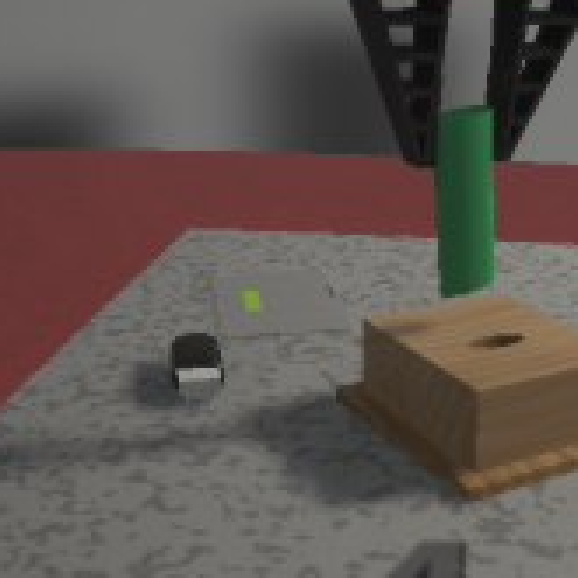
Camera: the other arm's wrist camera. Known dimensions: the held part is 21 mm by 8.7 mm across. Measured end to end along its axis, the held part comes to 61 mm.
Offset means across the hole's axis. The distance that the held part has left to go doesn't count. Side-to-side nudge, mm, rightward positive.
10.0 mm
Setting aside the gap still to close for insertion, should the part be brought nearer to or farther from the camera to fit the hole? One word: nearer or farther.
nearer
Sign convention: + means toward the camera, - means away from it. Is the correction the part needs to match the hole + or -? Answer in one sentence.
The correction is +.
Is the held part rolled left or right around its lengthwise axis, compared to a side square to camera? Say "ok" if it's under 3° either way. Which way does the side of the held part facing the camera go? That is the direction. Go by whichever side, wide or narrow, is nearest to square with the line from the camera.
right
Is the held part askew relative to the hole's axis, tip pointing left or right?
right
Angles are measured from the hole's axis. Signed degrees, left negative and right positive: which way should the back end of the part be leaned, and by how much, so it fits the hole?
+3°
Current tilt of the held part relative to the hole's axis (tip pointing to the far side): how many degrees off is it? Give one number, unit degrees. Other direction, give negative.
12
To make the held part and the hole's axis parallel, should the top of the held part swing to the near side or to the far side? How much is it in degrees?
12° to the far side
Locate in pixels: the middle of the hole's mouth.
[495, 341]
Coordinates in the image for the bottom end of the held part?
[467, 286]
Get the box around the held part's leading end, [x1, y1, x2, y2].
[439, 276, 494, 297]
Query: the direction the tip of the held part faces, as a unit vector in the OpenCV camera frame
[0.01, 0.86, 0.50]
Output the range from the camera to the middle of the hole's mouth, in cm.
34.2 cm
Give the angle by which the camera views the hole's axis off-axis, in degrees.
69
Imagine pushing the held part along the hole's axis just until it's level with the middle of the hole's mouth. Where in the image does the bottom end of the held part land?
[465, 324]
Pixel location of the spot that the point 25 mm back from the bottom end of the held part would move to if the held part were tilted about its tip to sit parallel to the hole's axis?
[470, 213]
